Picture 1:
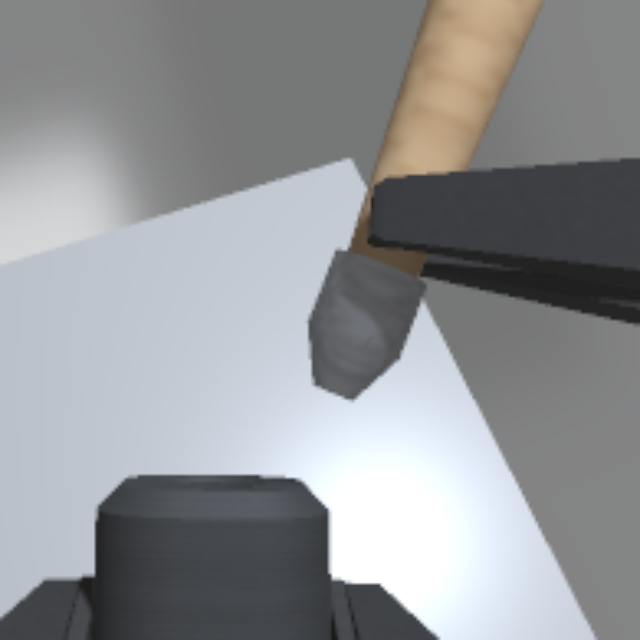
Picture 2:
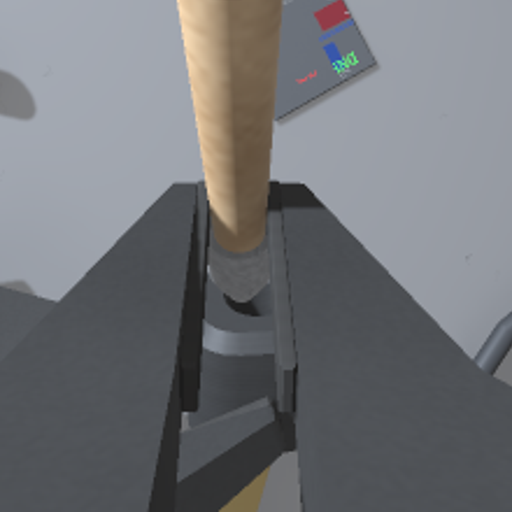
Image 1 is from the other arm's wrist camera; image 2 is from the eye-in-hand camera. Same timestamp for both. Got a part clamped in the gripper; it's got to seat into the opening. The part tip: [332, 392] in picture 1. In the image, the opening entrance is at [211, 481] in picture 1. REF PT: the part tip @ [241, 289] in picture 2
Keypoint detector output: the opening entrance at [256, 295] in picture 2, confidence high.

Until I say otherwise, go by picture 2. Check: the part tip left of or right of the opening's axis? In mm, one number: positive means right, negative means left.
-1.9
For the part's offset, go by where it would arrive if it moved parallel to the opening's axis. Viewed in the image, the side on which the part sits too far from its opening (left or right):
Left
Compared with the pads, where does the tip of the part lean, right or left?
Right
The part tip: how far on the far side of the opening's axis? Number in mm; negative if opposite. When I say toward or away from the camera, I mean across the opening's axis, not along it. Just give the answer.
-10.0
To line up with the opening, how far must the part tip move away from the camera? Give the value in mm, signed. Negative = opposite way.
+10.0
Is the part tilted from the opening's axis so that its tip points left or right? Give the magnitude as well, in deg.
1° right
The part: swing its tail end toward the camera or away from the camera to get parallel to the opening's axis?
Away
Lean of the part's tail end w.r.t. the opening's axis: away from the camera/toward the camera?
Toward
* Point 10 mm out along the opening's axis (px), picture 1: [213, 359]
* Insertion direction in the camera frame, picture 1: [-0.01, 0.99, -0.16]
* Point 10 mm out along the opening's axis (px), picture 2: [256, 228]
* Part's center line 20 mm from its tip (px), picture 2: [237, 173]
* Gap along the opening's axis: 7.3 mm
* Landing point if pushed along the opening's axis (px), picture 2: [241, 343]
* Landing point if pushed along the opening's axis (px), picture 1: [333, 486]
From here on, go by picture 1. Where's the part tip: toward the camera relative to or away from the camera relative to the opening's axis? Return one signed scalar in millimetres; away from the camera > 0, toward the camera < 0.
-2.5
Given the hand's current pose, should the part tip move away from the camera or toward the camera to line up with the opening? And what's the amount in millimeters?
2.5 mm away
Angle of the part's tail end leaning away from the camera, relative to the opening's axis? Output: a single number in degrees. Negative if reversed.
-3
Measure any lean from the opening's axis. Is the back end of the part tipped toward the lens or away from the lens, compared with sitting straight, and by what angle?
Toward the lens, 3°
